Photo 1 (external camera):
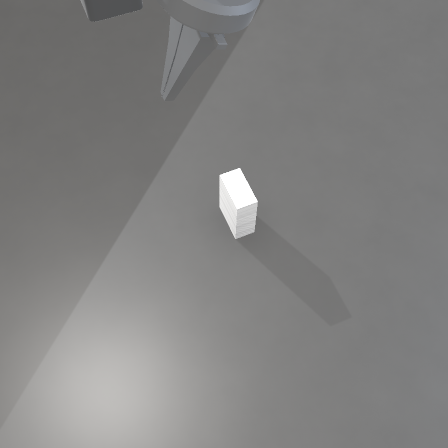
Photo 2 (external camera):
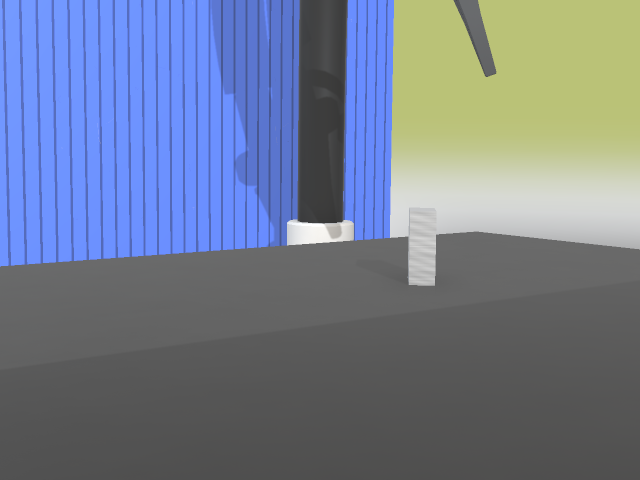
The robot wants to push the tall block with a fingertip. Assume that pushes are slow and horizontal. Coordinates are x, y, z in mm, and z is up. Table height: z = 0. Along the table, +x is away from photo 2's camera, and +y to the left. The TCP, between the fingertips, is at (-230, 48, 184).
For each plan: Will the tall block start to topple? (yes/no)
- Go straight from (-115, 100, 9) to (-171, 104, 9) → no
